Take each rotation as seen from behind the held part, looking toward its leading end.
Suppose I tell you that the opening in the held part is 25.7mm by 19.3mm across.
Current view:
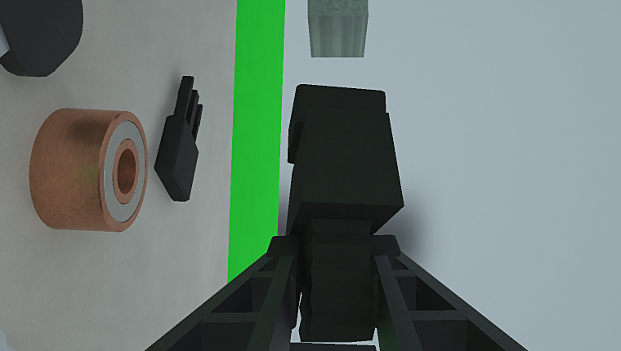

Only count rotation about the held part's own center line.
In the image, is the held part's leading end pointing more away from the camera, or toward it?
away
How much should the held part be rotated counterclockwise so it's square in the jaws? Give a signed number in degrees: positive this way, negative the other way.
9
